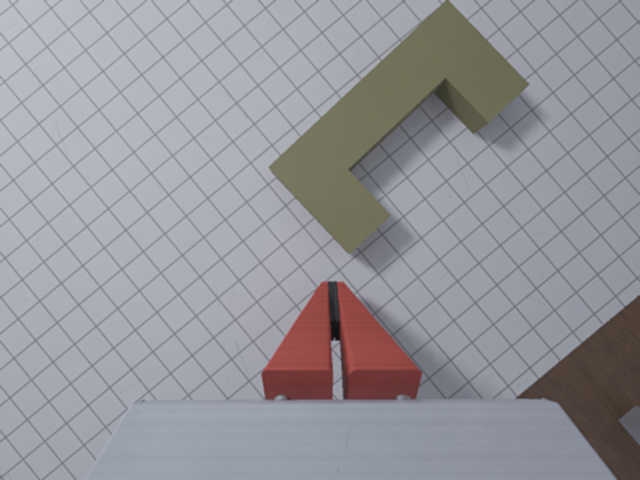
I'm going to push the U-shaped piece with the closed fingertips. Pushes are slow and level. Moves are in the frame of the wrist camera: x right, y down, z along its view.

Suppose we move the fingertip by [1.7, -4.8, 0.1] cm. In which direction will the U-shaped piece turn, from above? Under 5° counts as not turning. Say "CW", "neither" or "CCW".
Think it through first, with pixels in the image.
The push goes from [332, 290] to [363, 199].
In the image, it goes mostly up.
The center of mass is at [387, 123].
The push's line passes through the center of mass.
Pushing up, through the center of mass, slides it with almost no turn.
Answer: neither

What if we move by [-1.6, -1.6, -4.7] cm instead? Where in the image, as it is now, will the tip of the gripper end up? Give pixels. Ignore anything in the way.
[294, 269]

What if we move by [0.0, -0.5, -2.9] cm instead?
[334, 291]

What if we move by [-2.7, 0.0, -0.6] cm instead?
[279, 292]
